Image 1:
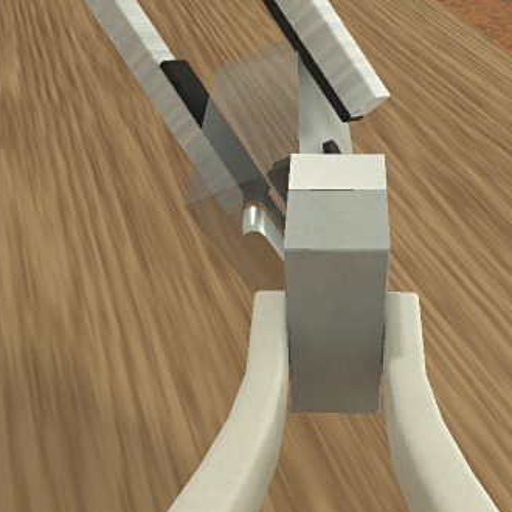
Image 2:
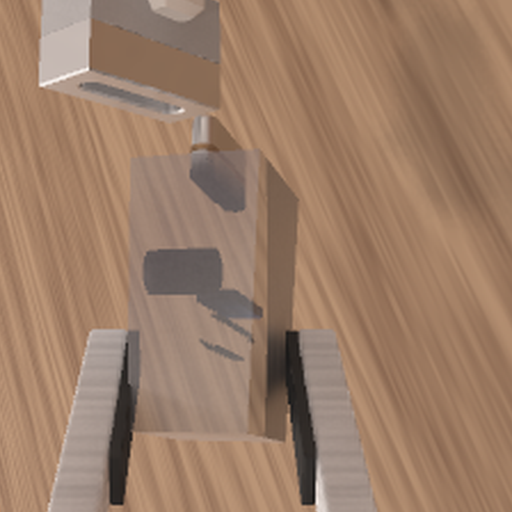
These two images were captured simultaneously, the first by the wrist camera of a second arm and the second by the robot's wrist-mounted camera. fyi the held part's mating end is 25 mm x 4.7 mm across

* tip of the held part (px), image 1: (279, 273)
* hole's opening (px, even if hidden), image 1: (337, 239)
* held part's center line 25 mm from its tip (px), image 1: (281, 186)
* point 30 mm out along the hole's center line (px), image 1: (337, 144)
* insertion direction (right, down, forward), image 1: [-0.02, 0.69, -0.72]
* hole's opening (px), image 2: (132, 99)
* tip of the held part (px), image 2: (220, 136)
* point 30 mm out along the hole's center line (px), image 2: (129, 251)
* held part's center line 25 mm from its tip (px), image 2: (216, 261)
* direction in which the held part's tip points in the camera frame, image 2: [0.03, -0.94, 0.35]
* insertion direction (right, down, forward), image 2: [0.00, -0.96, 0.26]
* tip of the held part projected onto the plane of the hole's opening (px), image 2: (220, 103)
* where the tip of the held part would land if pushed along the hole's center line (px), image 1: (277, 298)

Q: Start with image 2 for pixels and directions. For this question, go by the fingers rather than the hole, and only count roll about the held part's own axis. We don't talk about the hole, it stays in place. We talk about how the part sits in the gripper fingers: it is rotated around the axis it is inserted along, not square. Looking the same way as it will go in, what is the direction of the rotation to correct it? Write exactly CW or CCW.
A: CW

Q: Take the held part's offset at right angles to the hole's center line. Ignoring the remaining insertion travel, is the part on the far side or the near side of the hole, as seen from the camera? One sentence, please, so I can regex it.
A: It is on the far side.

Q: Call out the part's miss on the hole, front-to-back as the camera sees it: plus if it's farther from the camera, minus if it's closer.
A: +2.1 mm

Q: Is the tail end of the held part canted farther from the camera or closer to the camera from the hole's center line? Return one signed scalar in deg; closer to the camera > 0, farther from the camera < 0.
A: 5

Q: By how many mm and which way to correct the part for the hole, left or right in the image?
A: 17.3 mm left

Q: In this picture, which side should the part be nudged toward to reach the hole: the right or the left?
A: It should be nudged toward the left.

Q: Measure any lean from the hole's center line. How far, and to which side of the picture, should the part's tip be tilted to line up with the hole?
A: 2° to the left

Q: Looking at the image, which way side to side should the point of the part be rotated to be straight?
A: Left

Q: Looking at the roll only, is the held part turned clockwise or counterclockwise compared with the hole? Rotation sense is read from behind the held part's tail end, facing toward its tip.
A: clockwise

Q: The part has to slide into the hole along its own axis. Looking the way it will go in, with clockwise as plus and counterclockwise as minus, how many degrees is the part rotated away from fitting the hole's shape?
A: +25°
